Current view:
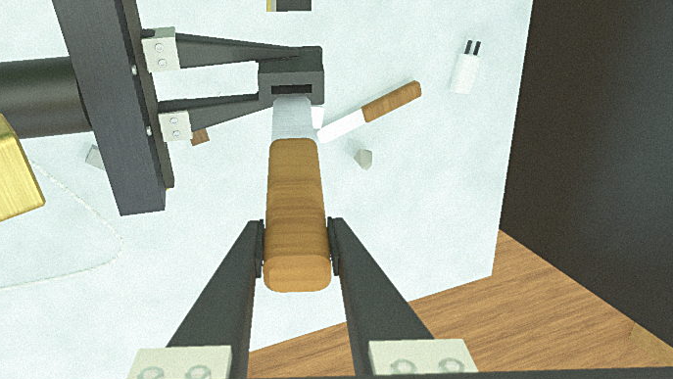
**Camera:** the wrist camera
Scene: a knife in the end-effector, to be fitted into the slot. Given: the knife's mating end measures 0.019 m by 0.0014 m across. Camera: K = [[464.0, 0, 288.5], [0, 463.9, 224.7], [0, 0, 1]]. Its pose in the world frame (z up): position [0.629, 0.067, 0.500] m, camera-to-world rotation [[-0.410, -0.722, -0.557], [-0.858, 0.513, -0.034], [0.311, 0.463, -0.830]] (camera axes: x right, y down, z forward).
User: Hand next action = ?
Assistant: It's lined up and straight, so push it straight in.

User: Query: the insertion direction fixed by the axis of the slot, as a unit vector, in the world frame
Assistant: [0.00, -0.33, -0.94]

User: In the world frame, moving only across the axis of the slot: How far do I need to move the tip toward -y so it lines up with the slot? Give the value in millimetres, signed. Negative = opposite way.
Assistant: -0.3

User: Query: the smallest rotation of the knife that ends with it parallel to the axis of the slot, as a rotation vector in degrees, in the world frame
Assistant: [0, 0, 0]

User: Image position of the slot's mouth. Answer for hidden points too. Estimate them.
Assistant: (291, 89)

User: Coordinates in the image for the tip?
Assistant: (291, 96)

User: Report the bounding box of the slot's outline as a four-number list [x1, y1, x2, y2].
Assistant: [270, 84, 312, 94]

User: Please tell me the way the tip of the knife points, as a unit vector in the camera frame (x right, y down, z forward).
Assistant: [-0.01, -0.61, 0.79]

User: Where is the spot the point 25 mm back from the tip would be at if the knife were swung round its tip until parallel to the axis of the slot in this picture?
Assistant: (292, 116)

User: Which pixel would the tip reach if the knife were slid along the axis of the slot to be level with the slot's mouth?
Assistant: (291, 87)
